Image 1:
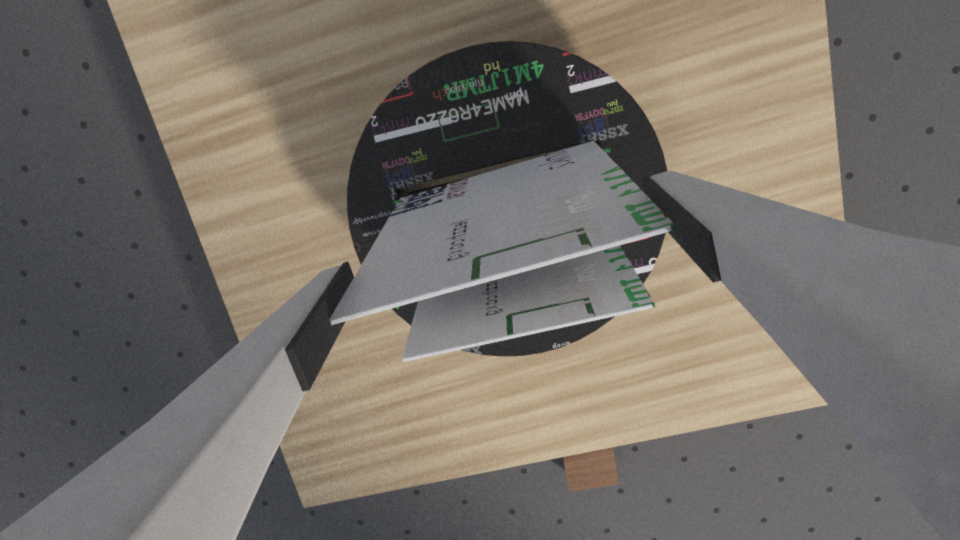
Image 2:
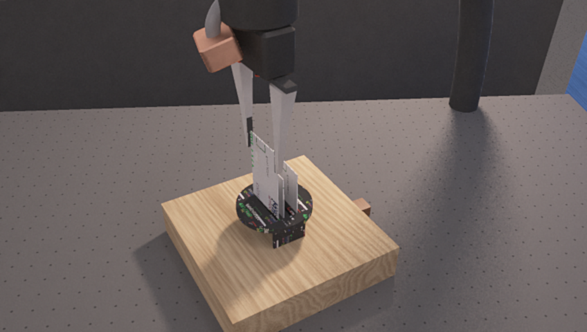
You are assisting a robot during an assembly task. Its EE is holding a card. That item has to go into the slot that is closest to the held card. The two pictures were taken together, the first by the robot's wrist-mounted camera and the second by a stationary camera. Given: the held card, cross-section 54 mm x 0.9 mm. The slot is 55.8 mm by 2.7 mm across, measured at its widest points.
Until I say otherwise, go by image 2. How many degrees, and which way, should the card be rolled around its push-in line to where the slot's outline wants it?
3° clockwise.
